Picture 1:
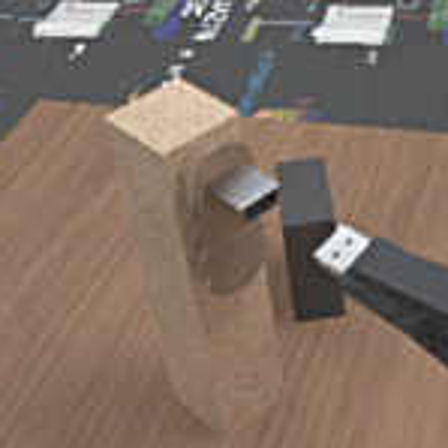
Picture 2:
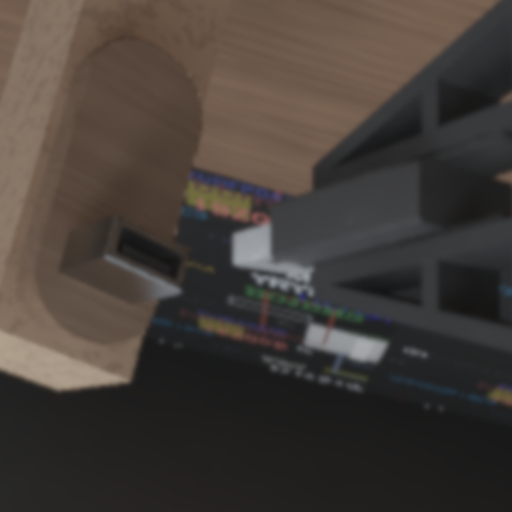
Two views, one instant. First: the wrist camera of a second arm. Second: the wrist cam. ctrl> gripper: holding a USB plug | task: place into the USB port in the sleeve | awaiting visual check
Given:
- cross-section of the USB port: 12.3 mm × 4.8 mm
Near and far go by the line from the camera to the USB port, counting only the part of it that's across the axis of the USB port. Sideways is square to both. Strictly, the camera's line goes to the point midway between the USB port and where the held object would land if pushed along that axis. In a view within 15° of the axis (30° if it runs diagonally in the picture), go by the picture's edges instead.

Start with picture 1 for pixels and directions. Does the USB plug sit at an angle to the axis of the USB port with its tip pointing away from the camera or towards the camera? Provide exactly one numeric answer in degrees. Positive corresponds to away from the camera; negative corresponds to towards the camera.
0

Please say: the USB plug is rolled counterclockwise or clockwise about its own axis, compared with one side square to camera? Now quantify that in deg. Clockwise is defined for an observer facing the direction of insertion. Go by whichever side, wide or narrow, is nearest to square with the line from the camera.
Unclear from this view: probably between 44° clockwise and 16° clockwise. A closer look or another angle would help.

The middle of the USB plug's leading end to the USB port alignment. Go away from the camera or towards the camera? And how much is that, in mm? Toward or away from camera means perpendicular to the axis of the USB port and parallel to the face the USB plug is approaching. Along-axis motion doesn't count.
Away, 5.1 mm

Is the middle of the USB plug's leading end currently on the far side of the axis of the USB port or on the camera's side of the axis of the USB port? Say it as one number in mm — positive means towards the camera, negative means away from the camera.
5.1

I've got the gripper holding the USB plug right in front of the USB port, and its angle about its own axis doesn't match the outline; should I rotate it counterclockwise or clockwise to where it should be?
Rotate it 16° clockwise.

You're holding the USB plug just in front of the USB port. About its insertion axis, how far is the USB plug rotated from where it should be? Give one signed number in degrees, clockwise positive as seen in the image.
-16°
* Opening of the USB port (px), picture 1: (260, 206)
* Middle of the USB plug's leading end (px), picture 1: (330, 244)
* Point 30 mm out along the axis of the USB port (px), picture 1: (328, 249)
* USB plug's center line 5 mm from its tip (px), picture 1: (343, 251)
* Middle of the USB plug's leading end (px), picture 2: (266, 254)
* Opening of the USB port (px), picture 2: (150, 253)
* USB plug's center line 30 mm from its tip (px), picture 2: (413, 216)
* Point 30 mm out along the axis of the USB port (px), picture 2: (252, 221)
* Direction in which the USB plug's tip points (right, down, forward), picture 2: [-0.64, -0.01, 0.77]
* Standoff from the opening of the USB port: 33.1 mm
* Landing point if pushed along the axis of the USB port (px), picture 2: (151, 285)
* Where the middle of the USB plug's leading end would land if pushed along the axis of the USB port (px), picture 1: (254, 196)
